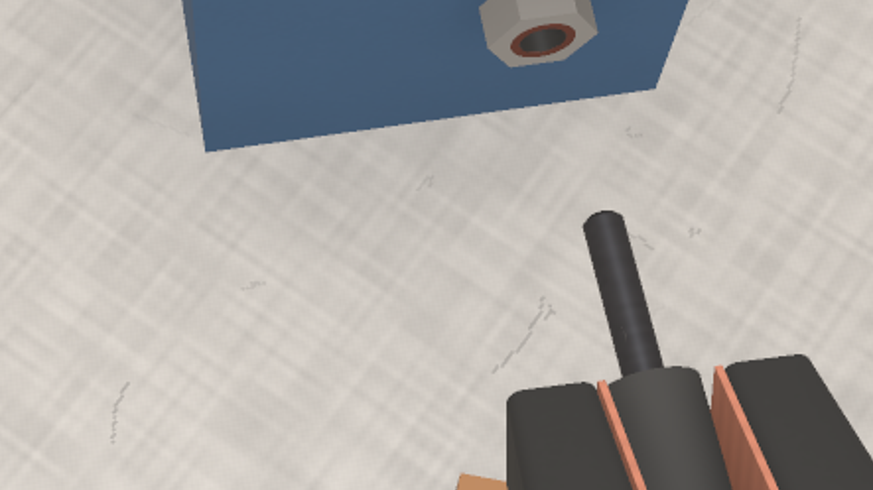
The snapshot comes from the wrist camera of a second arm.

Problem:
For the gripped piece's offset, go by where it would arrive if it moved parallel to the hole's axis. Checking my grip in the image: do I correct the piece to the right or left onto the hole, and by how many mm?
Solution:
Left, 1.6 mm

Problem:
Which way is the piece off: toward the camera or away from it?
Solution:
Away from the camera, 2.0 mm.

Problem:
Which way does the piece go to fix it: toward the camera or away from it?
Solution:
Toward the camera, 2.0 mm.

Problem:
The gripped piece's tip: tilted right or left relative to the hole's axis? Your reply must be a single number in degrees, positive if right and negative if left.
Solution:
-2

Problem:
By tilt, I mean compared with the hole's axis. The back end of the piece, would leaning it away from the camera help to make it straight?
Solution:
Yes
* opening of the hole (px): [543, 40]
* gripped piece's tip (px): [601, 216]
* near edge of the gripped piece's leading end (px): [600, 211]
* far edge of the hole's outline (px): [545, 51]
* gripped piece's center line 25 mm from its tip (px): [666, 458]
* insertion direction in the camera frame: [-0.15, -0.92, 0.37]
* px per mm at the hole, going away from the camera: 4.6
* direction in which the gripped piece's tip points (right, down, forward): [-0.17, -0.90, 0.41]
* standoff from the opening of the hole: 19.0 mm
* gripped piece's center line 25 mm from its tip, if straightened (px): [659, 462]
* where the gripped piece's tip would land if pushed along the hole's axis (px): [561, 45]
